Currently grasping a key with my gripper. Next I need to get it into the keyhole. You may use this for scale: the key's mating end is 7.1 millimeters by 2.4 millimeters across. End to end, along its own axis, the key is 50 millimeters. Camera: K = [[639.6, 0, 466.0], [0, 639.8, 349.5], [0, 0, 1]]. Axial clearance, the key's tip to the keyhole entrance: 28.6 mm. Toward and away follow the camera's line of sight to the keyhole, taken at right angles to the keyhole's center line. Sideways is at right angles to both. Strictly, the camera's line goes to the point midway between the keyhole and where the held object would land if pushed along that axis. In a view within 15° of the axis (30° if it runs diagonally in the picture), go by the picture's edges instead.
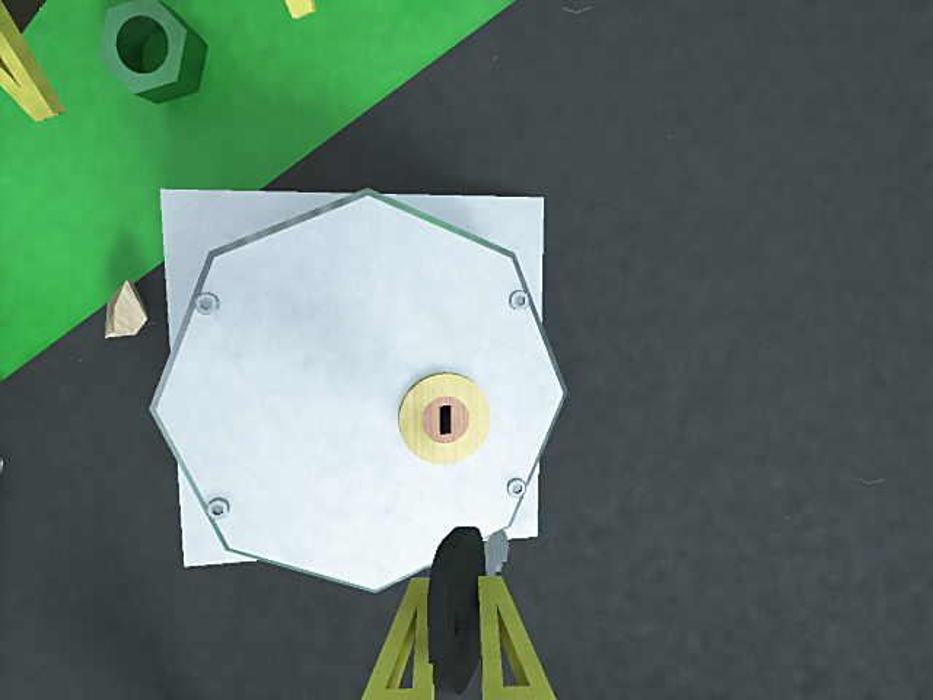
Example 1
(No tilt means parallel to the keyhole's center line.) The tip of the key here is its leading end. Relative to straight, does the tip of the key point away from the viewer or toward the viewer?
away
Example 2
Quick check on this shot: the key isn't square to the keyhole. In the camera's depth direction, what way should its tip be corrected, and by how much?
Toward the camera, 21°
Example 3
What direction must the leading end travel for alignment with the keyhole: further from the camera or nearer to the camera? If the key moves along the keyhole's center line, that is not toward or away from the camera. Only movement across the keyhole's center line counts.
nearer
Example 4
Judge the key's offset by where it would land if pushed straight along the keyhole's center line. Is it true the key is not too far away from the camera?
No
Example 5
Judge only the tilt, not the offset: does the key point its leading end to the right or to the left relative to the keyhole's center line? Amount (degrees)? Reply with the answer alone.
right, 19°
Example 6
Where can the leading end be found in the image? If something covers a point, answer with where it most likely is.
(503, 542)
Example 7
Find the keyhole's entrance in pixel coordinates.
(445, 419)
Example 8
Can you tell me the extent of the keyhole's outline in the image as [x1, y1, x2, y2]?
[439, 405, 451, 434]
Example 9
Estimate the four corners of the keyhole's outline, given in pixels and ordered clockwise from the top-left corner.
(439, 405), (451, 405), (451, 433), (439, 434)
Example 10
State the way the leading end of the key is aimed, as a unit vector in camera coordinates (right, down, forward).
[0.26, -0.01, 0.96]
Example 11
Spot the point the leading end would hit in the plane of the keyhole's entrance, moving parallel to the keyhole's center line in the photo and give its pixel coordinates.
(477, 497)
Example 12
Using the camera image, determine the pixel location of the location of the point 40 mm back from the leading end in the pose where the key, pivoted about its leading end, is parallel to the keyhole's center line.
(562, 643)
